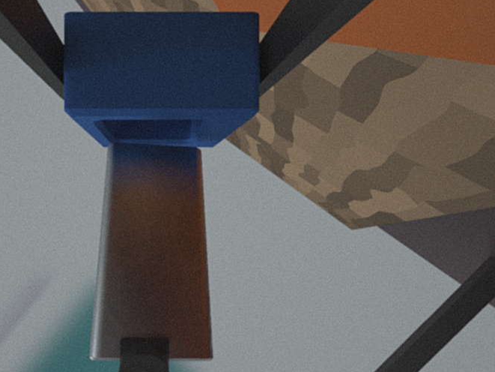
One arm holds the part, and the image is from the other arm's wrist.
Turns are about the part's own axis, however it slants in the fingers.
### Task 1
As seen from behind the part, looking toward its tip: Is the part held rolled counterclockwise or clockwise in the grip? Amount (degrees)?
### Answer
Clockwise, 3.9 degrees
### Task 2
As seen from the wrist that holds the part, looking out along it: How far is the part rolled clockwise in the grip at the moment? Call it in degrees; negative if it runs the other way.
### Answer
+3.9
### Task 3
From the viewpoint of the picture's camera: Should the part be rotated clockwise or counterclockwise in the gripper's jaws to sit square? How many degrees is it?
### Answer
Counterclockwise, 3.9 degrees
